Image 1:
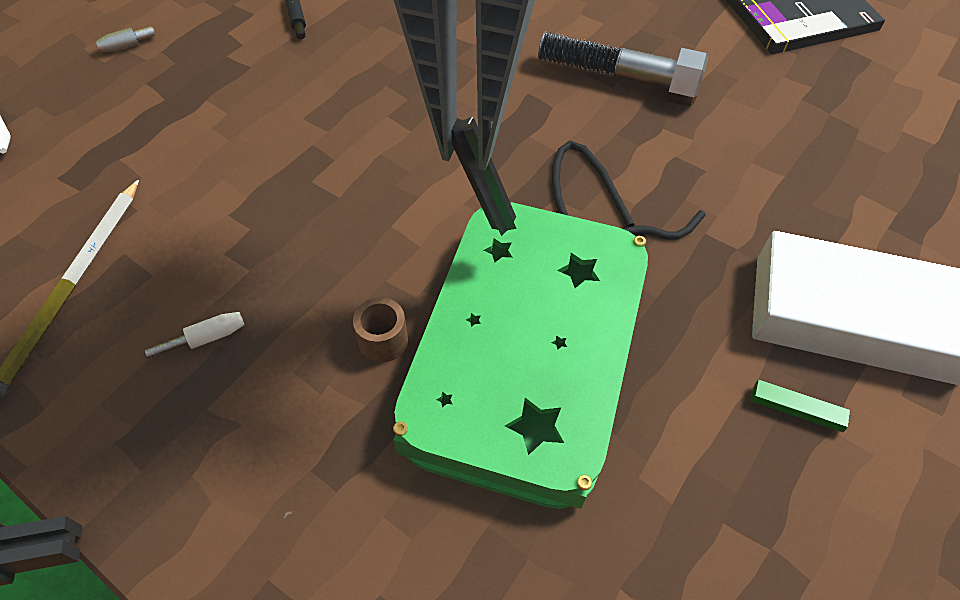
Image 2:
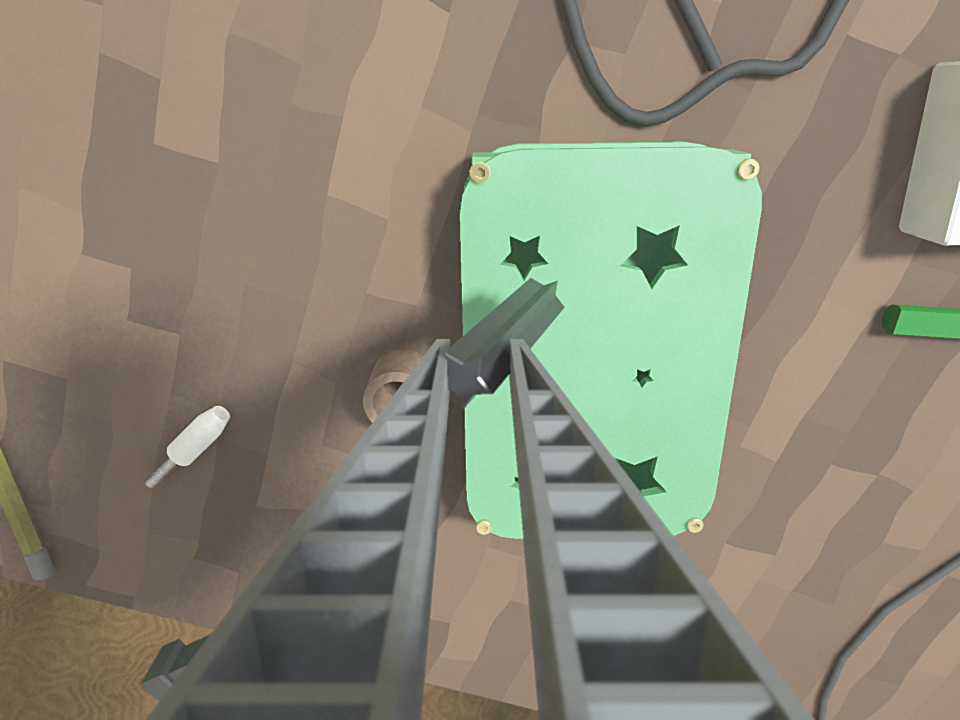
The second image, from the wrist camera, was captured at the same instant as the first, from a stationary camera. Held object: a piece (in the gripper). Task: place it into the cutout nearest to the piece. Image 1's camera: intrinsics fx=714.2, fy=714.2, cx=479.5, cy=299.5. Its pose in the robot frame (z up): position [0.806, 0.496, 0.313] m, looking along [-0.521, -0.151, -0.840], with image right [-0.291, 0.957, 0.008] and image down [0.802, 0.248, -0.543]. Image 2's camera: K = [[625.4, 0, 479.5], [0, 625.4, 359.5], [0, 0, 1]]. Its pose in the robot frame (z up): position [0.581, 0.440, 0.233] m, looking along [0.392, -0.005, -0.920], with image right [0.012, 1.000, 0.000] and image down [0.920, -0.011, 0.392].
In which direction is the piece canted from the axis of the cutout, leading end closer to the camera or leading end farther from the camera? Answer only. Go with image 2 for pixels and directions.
Farther
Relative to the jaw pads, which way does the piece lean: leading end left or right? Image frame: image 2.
Right
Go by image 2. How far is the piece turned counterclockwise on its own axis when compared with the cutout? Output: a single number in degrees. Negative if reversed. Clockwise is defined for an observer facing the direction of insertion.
-1
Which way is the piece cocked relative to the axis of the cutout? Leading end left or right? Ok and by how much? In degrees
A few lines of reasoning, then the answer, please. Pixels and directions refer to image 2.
Leading end at x=543, y=297
50 mm back along its center line: x=467, y=375
If it were straight, that would be at x=570, y=384
The difference has a component of 96.7 px left
At about 5.72 px/mm, that's 96.7 / 5.72 = 16.9 mm
Its rear end leans asin(16.9 / 50) = 20° that way, so its leading end points right
Final answer: Right, 20 degrees
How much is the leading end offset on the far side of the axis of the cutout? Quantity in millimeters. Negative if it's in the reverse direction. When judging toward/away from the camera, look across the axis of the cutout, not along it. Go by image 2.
5.3
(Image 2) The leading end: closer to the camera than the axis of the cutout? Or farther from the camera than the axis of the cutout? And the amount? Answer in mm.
Farther, 5.3 mm
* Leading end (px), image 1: x=505, y=225
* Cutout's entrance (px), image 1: x=499, y=250
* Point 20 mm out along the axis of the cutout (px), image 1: x=500, y=221
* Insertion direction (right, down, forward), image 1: [-0.01, 0.54, 0.84]
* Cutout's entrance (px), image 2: x=524, y=256
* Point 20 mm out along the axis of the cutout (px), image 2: x=529, y=275
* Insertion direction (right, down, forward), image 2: [0.00, -0.39, 0.92]
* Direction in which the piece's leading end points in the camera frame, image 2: [0.36, -0.36, 0.86]
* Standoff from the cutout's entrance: 23.5 mm
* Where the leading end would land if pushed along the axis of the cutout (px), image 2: x=535, y=272
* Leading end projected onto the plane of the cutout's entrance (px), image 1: x=503, y=259
